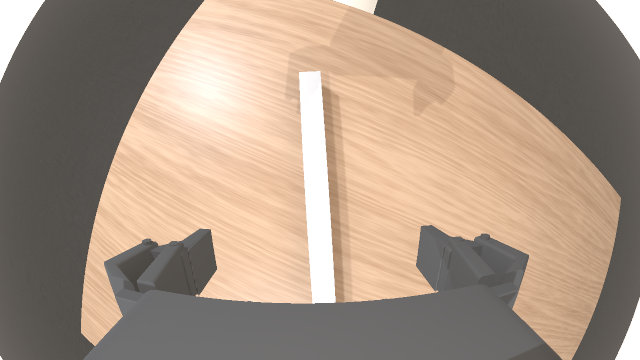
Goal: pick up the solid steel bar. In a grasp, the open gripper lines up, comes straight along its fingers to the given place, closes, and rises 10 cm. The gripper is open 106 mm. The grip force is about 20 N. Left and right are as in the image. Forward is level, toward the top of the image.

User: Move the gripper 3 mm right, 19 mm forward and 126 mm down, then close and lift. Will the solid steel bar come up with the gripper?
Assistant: Yes

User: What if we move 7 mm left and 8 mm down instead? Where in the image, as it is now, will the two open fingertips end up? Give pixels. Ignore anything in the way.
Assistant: [208, 246] and [401, 245]

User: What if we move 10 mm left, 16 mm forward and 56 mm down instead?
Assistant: [230, 214] and [376, 213]

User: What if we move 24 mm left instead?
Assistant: [176, 246] and [375, 249]

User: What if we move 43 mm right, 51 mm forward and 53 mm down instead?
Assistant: [301, 166] and [440, 165]
